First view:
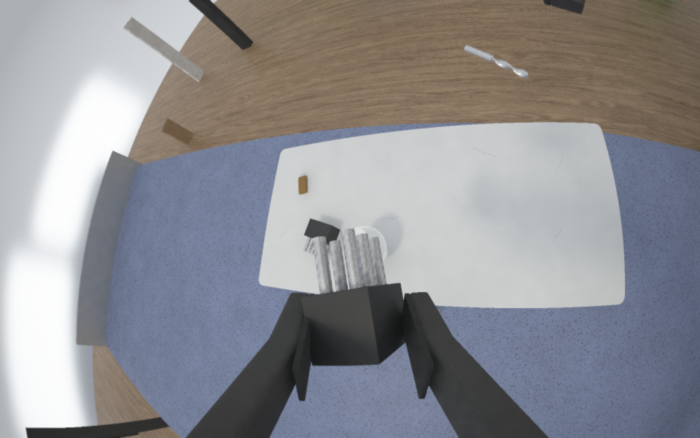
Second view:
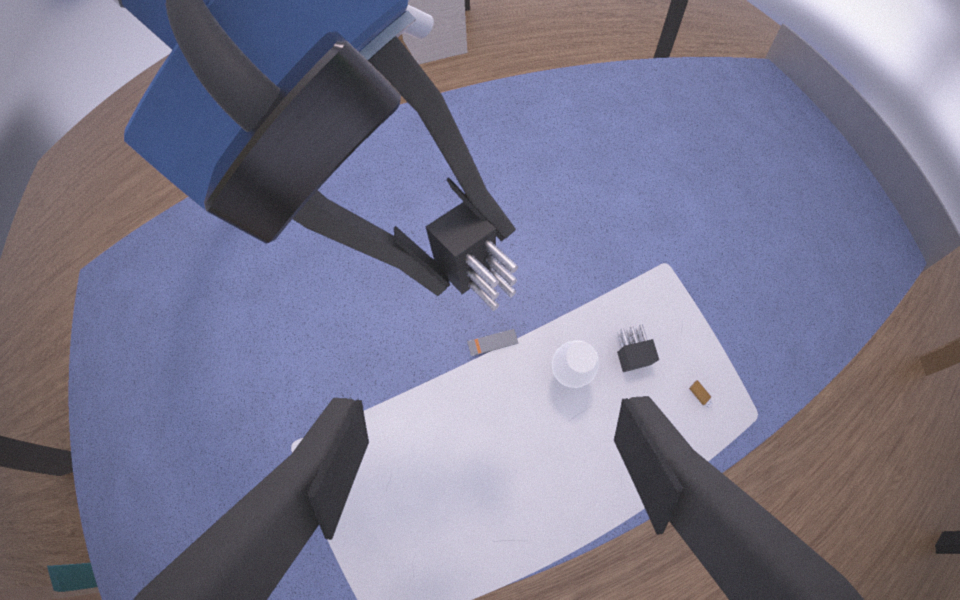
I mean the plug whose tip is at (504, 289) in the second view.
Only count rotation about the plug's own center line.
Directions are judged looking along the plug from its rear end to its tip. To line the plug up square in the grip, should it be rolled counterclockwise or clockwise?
Clockwise
